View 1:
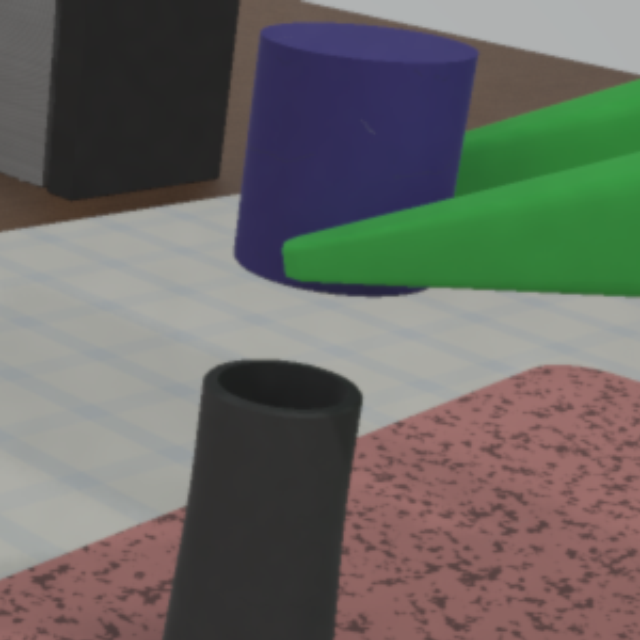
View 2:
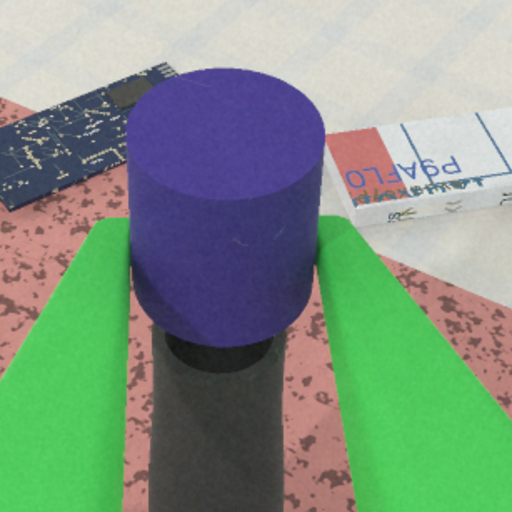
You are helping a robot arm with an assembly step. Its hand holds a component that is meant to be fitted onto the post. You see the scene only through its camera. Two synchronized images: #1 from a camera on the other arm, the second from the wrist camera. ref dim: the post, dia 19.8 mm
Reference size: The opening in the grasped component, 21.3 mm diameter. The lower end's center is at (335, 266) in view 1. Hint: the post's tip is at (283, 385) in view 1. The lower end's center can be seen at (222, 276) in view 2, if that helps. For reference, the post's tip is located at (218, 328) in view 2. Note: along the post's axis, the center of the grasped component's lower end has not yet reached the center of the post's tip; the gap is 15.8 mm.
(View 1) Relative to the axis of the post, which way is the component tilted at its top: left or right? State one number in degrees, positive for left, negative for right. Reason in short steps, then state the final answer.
Lower end at (335, 266)
20 mm back along its center line: (360, 98)
If it were straight, that would be at (360, 98)
The difference has a component of 0.0 px left
At about 8.8 px/mm, that's 0.0 / 8.8 = 0.0 mm
Its top leans asin(0.0 / 20) = 0° that way
Answer: 0

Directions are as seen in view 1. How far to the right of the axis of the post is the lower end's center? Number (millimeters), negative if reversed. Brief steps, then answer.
Lower end at (335, 266), post at (283, 385)
Gap along the axis ≈ 15.8 mm
Pushed straight on, it lands at (317, 389)
Its miss has a component of 34.7 px right
Scale that way ≈ 8.19 px/mm
Offset = 34.7 / 8.19 = 4.2 mm
Answer: +4.2

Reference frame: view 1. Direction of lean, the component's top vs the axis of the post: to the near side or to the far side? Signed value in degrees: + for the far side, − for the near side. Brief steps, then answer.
Lower end at (335, 266)
20 mm back along its center line: (360, 98)
If it were straight, that would be at (360, 98)
The difference has a component of 0.0 px to the far side
At about 1.63 px/mm, that's 0.0 / 1.63 = 0.0 mm
Its top leans asin(0.0 / 20) = 0° that way
Answer: 0
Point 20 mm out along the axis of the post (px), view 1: (304, 227)
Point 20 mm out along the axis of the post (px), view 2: (220, 232)
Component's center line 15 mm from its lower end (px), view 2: (223, 197)
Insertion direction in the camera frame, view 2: [0.01, 0.78, 0.62]
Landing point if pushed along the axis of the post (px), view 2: (220, 351)

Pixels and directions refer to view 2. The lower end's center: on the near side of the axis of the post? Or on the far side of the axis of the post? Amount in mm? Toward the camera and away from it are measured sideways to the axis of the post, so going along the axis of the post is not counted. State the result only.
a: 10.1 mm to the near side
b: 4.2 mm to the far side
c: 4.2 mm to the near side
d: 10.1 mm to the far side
c

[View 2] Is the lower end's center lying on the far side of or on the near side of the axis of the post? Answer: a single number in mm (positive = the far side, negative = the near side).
-4.2

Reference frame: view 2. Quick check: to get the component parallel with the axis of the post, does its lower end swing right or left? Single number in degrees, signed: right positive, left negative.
0
